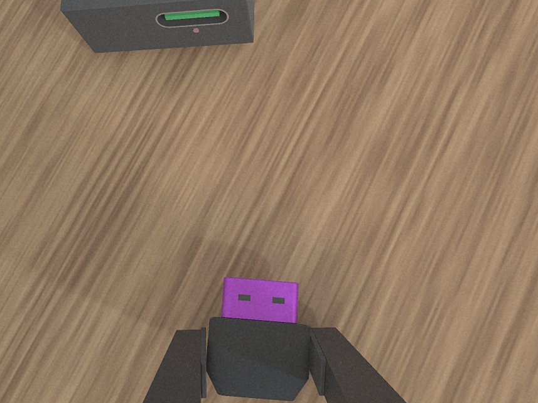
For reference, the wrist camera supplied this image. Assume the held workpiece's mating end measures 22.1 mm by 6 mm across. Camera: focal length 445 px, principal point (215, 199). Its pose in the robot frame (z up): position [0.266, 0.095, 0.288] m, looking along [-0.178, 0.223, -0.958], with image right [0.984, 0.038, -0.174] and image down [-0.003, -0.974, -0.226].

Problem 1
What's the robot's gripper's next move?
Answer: Swing the held workpiece's back end 2° to the right, pivoting on its leading end. Roll it 11° anticlockwise, as seen from its back end. Shift the held workpiece 24.1 mm to the left and 6.7 mm nearer to the camera. Then slide it straight in.
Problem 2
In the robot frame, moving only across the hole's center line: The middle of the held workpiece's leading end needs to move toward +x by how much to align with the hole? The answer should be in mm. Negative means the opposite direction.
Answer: -22.6
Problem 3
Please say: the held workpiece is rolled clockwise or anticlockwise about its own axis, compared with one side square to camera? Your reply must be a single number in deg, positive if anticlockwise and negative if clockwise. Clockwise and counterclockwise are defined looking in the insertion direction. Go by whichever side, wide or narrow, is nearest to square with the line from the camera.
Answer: -7
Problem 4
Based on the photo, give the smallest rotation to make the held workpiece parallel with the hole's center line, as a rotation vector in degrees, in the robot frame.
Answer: [1, 0, 2]
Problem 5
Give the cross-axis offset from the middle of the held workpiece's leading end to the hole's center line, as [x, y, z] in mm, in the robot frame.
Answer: [-22.6, 0.0, 10.6]
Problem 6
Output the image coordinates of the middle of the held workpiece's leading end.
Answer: (261, 280)
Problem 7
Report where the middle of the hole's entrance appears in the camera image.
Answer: (191, 18)
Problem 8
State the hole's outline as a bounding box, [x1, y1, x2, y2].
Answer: [157, 10, 227, 26]
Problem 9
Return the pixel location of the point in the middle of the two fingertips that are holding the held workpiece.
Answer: (255, 341)
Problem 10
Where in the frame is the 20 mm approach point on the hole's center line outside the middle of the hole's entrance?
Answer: (188, 75)
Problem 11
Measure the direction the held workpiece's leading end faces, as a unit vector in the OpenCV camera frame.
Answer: [0.08, -0.97, 0.24]
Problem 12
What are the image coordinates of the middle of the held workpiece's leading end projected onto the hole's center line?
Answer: (177, 275)
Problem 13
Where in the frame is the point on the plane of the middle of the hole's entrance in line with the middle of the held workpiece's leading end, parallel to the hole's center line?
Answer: (264, 32)
